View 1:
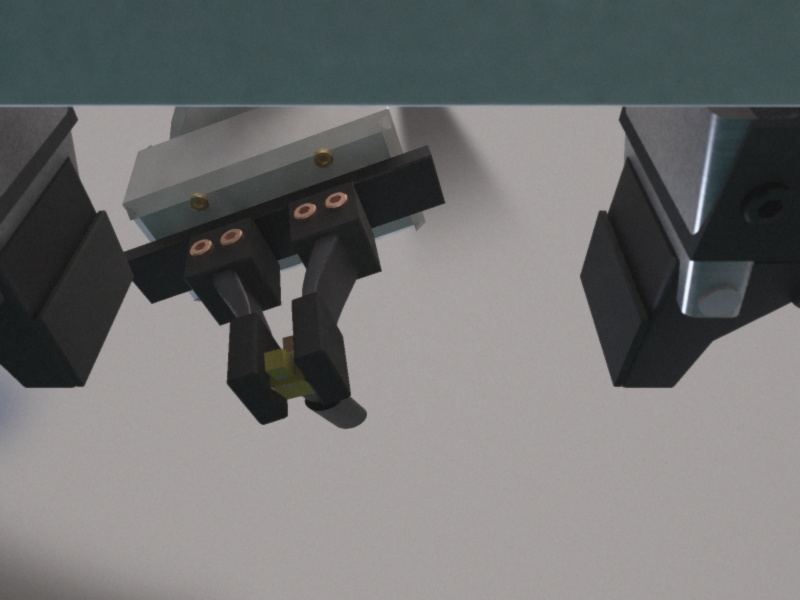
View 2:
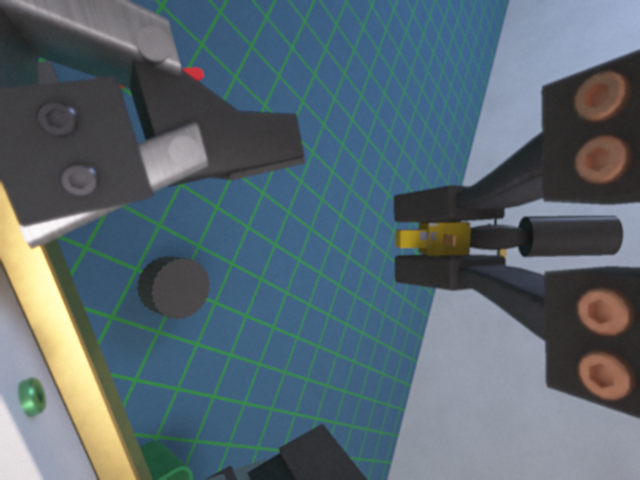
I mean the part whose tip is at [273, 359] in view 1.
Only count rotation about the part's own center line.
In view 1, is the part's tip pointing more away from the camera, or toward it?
Toward
